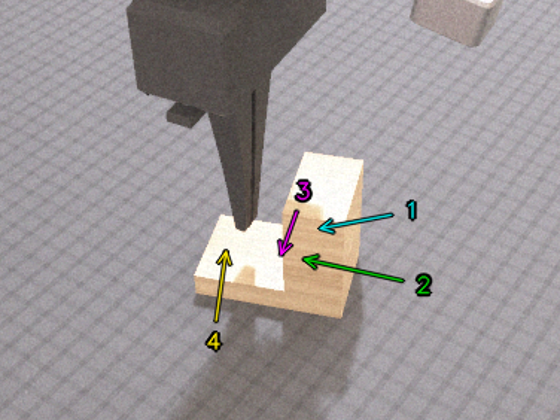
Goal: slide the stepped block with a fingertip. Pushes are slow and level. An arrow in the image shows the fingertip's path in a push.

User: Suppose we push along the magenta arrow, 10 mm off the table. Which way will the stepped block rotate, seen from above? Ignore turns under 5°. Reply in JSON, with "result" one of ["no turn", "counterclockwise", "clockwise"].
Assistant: {"result": "counterclockwise"}

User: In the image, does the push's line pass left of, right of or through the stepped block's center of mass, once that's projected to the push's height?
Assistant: Left of it

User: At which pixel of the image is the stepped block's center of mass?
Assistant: [305, 241]

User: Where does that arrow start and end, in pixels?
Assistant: From [296, 211] to [281, 254]
